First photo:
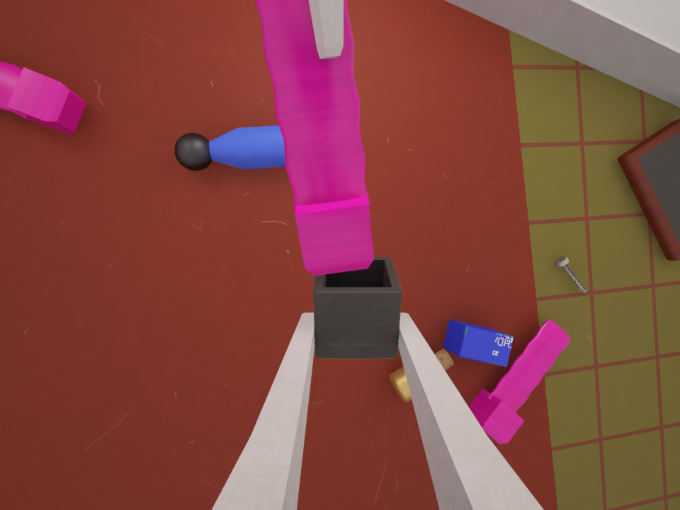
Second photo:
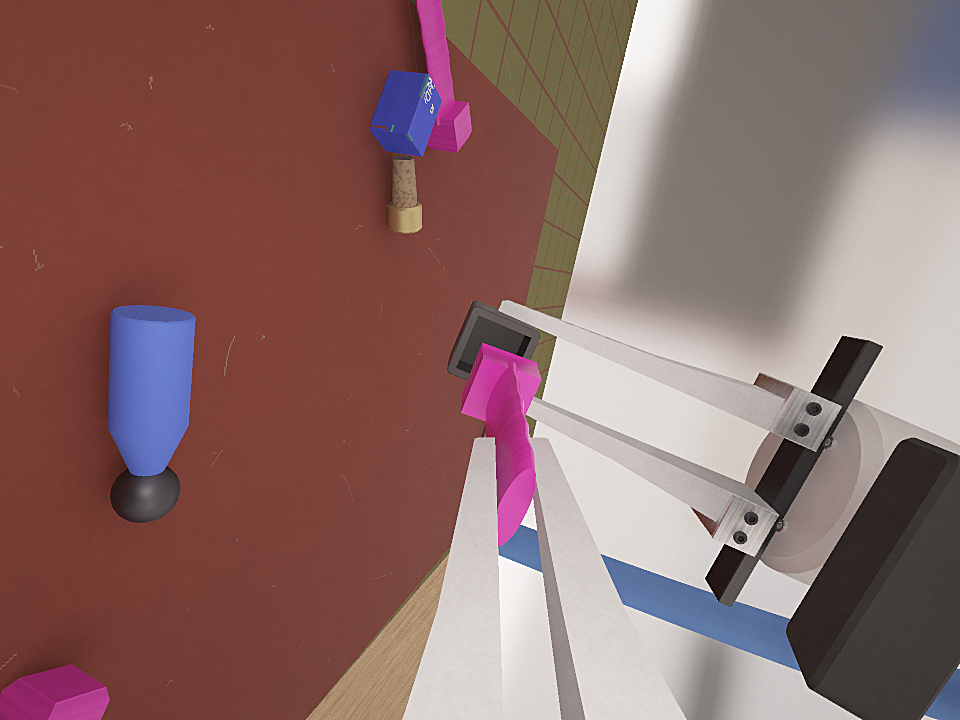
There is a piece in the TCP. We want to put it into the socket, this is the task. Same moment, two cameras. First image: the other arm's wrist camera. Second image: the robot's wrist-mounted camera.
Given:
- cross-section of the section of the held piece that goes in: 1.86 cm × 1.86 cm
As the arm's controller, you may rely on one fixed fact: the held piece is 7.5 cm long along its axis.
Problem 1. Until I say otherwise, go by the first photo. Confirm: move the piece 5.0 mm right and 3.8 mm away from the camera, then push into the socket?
Not yet. Tilt the piece's back end 7.4° right and 2.4° away from the camera, pivoting on its tip. Turn it 2.3° clockwise, as seen from its back end. Then make that move, and push it straight in.
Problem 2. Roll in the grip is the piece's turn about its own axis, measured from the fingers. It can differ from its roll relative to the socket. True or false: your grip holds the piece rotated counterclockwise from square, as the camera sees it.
False
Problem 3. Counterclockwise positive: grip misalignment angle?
-21.4°
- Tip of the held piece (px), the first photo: (339, 260)
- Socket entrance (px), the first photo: (356, 272)
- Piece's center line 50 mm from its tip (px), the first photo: (312, 72)
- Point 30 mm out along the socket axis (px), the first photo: (357, 174)
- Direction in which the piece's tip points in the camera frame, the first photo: [0.13, 0.90, 0.42]
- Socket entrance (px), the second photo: (493, 352)
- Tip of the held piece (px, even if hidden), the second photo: (498, 374)
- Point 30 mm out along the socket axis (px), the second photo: (498, 372)
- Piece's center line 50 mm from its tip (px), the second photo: (506, 447)
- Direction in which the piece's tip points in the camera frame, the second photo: [0.00, -0.33, 0.94]
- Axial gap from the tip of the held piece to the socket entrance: 5.6 mm
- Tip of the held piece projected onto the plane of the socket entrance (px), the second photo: (497, 370)
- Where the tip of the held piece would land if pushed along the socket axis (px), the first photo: (339, 277)
